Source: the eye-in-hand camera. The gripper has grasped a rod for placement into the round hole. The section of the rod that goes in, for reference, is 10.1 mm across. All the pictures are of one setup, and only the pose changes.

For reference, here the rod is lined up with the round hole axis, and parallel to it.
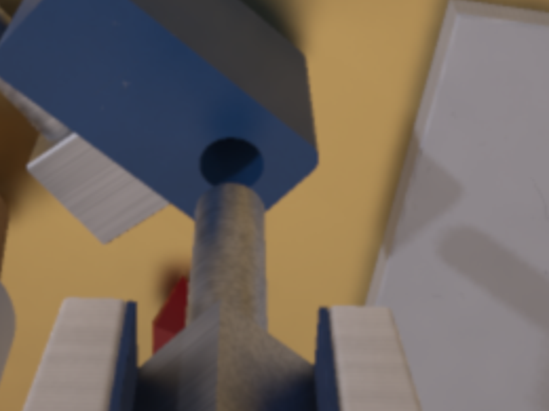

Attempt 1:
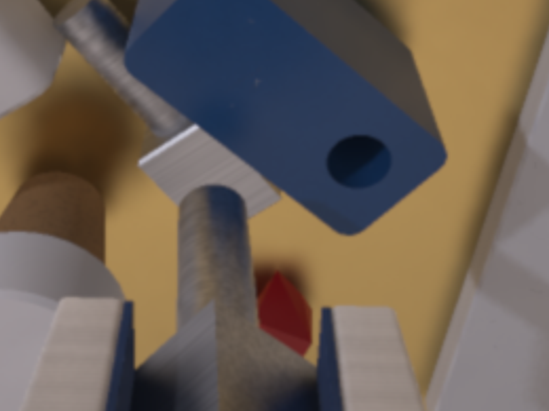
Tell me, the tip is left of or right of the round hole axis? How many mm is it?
22.5 mm left
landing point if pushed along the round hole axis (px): (215, 164)
